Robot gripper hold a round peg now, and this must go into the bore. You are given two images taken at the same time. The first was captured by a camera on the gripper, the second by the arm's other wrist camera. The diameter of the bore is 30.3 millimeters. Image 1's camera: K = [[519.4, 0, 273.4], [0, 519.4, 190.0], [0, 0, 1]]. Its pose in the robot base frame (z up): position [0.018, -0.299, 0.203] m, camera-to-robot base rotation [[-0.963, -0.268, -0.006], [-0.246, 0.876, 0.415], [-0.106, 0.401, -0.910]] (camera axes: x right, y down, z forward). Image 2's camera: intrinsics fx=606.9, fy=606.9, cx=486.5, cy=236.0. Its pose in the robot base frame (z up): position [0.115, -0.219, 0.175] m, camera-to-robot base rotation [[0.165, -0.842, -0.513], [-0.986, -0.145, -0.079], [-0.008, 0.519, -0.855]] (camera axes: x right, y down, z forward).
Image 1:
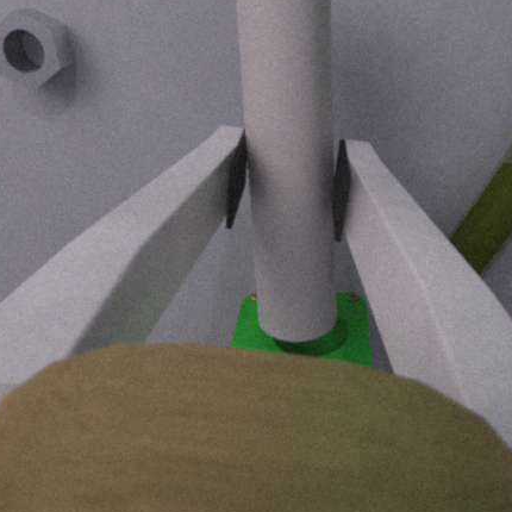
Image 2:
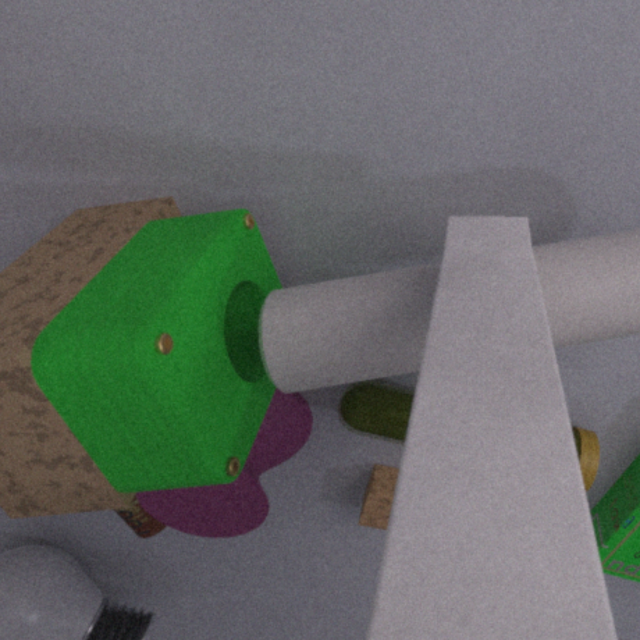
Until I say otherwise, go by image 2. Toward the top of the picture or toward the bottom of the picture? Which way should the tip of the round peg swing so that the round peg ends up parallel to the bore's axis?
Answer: up
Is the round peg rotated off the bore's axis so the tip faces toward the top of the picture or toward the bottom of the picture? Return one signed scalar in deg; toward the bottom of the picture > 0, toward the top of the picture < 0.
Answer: +3
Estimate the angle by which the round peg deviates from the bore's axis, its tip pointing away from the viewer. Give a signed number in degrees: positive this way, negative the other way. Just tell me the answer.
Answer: -4
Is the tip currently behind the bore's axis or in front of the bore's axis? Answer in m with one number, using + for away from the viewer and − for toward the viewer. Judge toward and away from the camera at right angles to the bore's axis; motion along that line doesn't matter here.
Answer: -0.0110
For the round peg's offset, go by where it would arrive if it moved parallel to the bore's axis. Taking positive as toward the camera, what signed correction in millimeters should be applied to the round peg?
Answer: -11.0 mm
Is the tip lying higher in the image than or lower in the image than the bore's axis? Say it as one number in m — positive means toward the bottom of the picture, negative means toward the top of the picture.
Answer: +0.0040
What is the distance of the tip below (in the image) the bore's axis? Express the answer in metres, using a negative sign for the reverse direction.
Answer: +0.0040
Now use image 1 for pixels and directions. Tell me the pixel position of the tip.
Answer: (297, 322)
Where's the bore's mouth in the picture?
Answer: (309, 330)
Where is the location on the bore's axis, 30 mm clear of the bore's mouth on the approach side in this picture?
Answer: (306, 266)
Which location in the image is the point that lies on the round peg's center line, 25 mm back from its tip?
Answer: (294, 260)
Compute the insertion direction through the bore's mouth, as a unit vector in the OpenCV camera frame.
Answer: [0.07, 0.92, 0.40]
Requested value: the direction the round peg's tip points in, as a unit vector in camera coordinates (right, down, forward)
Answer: [0.05, 0.95, 0.31]
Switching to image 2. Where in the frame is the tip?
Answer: (277, 341)
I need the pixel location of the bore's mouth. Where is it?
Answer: (251, 330)
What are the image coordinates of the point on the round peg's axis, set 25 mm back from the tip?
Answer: (366, 326)
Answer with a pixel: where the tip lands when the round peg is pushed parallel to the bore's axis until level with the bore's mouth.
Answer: (232, 346)
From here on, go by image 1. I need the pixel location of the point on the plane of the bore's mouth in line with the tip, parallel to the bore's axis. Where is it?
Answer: (299, 349)
